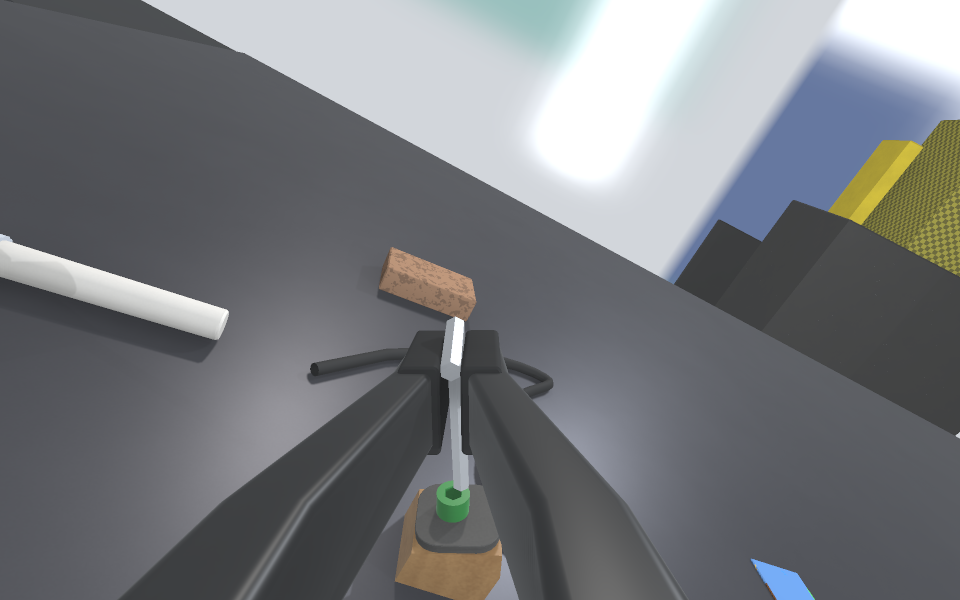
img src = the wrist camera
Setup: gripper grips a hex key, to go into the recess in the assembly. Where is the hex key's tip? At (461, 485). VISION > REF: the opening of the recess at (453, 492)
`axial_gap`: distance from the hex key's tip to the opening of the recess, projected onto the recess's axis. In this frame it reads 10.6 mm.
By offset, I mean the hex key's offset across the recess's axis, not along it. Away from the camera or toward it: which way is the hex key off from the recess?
toward
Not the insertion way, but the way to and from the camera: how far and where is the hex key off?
8 mm too close to the camera
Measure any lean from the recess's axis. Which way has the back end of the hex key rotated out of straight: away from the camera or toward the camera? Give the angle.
Toward the camera, 2°
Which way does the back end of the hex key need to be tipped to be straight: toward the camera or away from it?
The back end needs to be tipped away from the camera.
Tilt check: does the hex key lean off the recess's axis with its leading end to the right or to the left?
Right
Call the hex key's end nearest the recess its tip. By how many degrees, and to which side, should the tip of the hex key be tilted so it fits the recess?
4° to the left
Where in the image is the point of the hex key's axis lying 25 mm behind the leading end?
(458, 418)
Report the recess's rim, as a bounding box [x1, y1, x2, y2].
[445, 486, 461, 499]
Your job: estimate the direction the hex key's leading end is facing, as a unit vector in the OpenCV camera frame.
[0.01, 0.90, 0.44]
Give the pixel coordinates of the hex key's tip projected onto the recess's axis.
(454, 467)
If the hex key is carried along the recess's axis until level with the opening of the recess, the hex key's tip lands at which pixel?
(460, 511)
